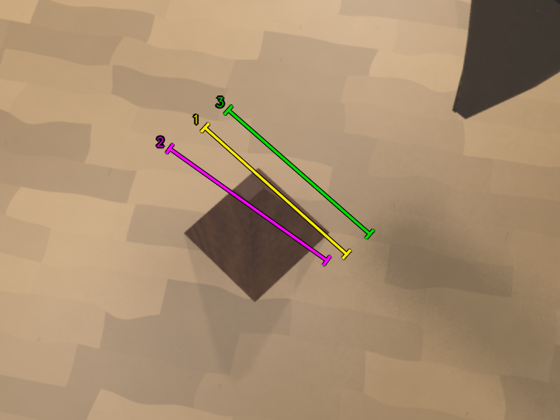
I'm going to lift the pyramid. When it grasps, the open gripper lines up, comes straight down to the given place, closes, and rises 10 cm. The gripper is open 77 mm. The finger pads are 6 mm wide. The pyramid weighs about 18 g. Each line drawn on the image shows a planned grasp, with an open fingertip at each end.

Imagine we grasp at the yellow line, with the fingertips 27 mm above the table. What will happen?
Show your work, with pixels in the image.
Open fingertips: [204, 127] and [346, 254]
Way in: clear.
The fingers overlap it by 6 mm from their tips.
Width at the pads: 19 mm
Once gripped, the pads press on it about 25° from head-on.
Weight: about 18 g
Center of mass: [254, 220], 9 mm horizontally from the middle of where it's gripped
The pads can hold that.
Answer: It's held firmly, and lifts cleanly.
